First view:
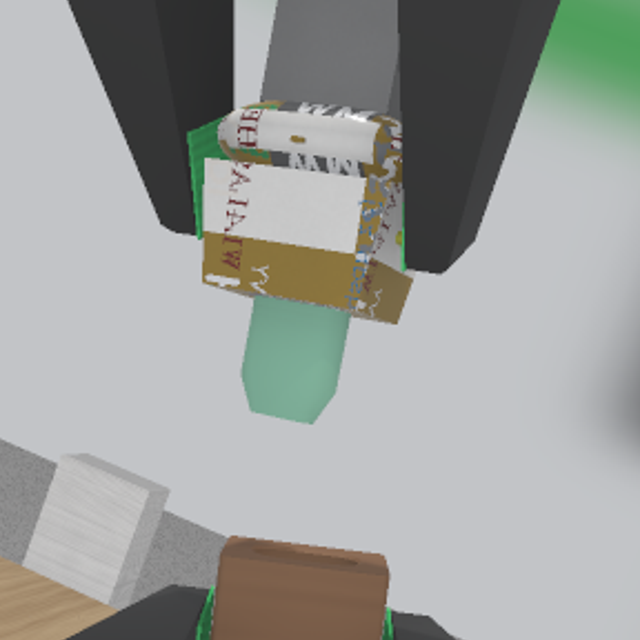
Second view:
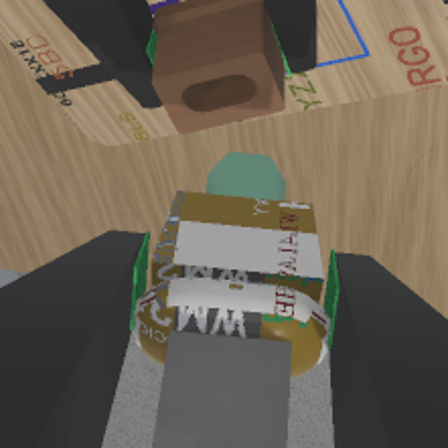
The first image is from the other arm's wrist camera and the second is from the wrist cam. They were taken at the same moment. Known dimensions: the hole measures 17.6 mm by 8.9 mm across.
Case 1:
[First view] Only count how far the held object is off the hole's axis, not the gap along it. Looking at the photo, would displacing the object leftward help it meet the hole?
No
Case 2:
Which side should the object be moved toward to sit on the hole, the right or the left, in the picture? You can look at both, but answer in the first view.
right
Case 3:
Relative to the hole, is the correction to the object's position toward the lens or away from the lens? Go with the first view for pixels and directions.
Toward the lens
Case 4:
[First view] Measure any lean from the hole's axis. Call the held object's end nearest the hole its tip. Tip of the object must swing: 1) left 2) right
2
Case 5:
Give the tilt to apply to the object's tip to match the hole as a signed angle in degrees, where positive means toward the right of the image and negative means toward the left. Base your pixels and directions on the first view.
+4°
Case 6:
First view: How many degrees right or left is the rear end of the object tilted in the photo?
4° right.
